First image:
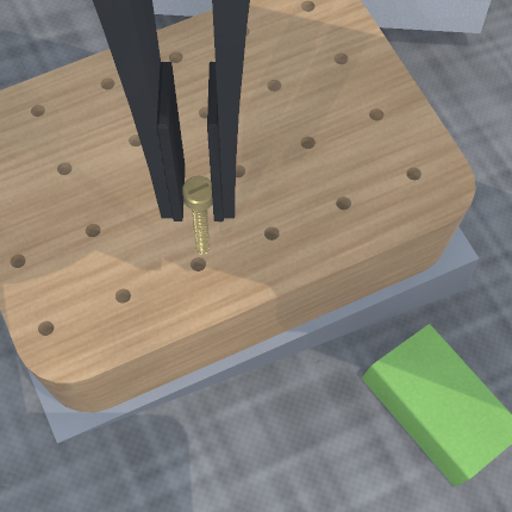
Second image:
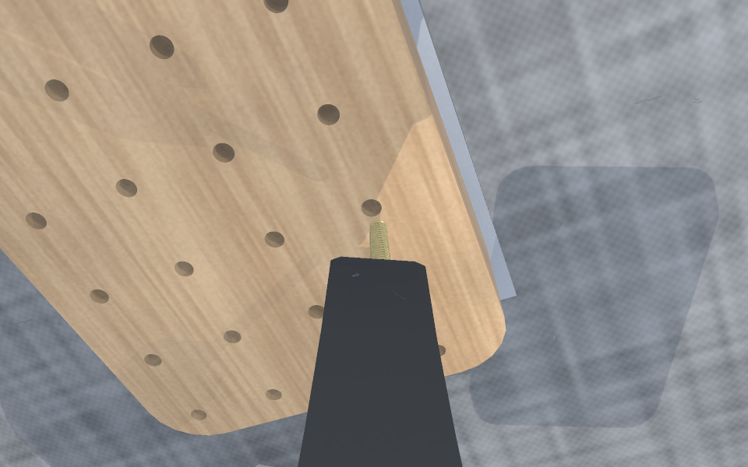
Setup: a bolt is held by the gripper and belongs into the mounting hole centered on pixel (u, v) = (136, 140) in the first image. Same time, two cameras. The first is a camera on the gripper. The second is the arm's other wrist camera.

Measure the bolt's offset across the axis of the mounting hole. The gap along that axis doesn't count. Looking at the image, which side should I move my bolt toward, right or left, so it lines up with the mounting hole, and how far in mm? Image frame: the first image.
Left, 10.3 mm
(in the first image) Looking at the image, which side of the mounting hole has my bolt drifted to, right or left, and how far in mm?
Right, 10.3 mm
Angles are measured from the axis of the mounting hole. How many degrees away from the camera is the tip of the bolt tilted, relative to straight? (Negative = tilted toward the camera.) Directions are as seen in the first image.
2°
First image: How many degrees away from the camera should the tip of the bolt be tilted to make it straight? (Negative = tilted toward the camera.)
-2°
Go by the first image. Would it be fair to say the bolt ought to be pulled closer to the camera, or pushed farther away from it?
pushed
